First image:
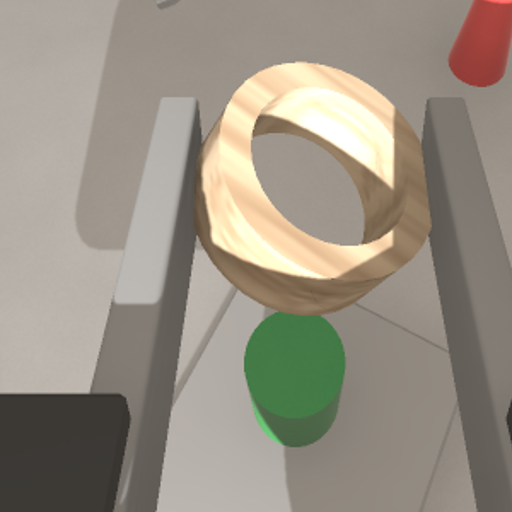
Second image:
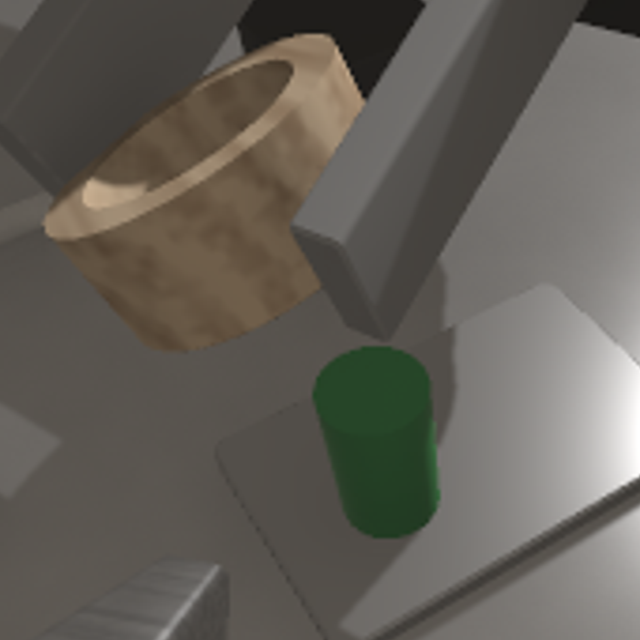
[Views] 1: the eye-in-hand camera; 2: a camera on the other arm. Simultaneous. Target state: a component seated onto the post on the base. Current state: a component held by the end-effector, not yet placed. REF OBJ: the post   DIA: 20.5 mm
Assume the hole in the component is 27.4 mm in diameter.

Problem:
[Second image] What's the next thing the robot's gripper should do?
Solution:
Swing the component's top 19° to the right and 15° nearer to the camera, pivoting on its lower end. Move the component 10.6 mm to the right and 11.1 mm further from the camera. Then push it straight on.
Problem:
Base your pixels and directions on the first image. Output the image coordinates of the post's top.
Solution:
(294, 361)
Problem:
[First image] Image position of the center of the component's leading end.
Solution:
(293, 203)
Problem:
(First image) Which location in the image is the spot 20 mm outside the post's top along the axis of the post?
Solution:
(293, 332)
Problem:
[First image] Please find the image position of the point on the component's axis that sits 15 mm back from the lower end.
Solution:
(331, 162)
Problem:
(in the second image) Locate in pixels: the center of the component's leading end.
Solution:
(264, 248)
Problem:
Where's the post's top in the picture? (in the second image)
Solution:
(371, 389)
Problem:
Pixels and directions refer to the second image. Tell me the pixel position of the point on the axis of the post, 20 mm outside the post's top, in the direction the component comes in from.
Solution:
(356, 300)
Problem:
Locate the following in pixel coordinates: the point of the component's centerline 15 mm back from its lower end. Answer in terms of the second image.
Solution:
(187, 133)
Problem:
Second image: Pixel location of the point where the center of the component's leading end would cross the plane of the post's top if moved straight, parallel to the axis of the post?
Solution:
(321, 451)
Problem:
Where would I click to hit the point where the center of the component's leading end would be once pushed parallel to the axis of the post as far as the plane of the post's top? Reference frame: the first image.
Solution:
(295, 283)
